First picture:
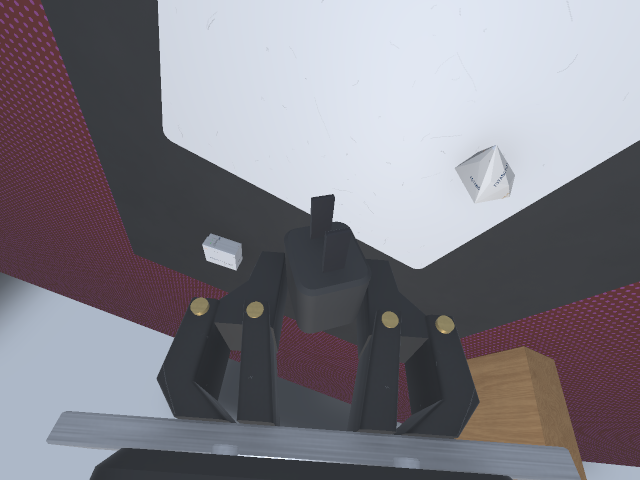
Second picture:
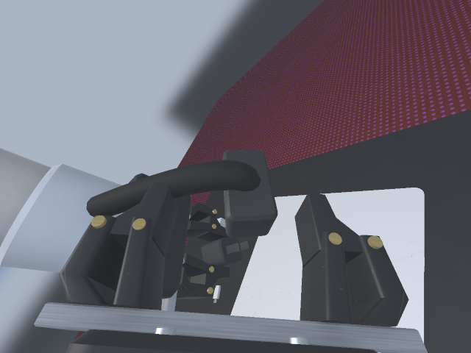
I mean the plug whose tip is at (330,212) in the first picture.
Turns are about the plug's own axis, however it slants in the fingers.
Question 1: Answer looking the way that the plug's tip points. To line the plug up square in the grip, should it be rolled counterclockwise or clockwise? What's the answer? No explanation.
counterclockwise
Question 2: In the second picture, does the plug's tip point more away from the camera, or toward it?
toward
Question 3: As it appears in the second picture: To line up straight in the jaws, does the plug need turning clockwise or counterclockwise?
clockwise
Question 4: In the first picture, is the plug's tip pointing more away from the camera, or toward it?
toward
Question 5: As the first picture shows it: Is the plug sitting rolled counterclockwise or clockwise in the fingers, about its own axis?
counterclockwise
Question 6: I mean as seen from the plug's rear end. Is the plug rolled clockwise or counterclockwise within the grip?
clockwise
